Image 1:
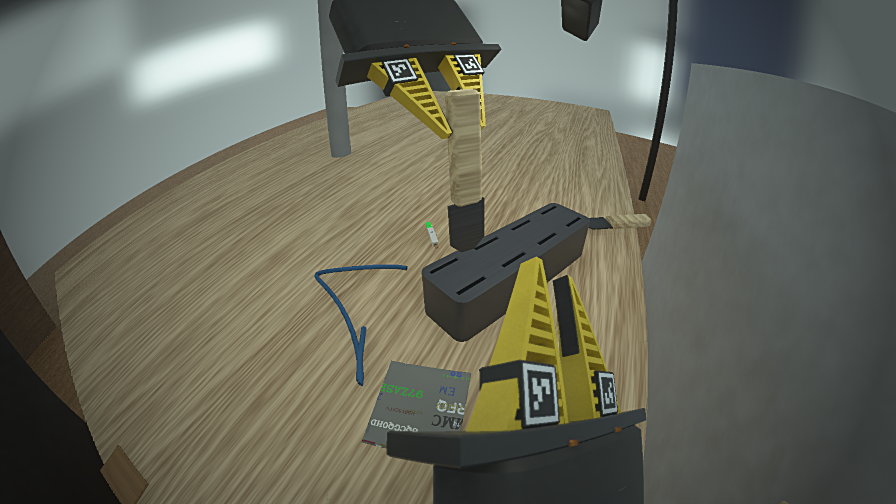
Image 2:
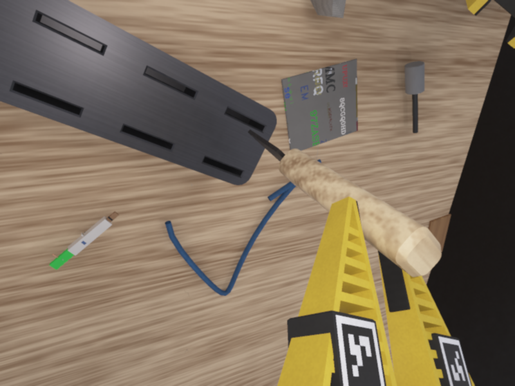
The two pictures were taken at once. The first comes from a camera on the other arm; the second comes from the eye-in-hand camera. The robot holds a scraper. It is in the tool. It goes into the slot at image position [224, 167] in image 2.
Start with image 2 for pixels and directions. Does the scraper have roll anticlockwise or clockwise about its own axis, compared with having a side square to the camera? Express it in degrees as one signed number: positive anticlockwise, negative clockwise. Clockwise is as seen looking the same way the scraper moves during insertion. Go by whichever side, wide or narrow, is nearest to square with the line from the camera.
-6
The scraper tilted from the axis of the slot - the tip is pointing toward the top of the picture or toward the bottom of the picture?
Up
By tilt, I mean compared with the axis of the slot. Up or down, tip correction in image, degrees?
Down 2°
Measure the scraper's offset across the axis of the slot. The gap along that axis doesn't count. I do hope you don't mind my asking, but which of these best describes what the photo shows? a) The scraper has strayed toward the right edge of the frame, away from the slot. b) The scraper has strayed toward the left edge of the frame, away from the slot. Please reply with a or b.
a
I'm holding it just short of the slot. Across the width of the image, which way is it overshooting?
To the right.
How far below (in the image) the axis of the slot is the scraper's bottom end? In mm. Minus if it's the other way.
-22.6
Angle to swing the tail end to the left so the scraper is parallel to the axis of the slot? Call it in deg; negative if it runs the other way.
0
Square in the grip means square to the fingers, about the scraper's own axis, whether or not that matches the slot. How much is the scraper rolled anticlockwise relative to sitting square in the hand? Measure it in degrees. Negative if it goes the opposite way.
-11
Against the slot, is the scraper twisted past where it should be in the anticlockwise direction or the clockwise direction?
clockwise
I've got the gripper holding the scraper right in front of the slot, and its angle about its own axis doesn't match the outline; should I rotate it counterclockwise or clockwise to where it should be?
Rotate it 15° counterclockwise.
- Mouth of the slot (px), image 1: (444, 264)
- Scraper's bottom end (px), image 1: (467, 250)
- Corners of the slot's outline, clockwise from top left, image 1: (429, 271), (455, 257), (458, 259), (431, 273)
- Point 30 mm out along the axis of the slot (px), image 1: (443, 232)
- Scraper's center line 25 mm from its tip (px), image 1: (466, 219)
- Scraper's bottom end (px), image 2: (258, 141)
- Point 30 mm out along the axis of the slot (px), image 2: (243, 185)
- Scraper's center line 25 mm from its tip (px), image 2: (281, 156)
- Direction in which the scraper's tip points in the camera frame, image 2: [-0.43, -0.42, 0.80]
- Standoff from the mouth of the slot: 26.7 mm
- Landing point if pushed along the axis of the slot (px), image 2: (239, 129)
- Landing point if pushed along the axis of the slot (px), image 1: (466, 279)
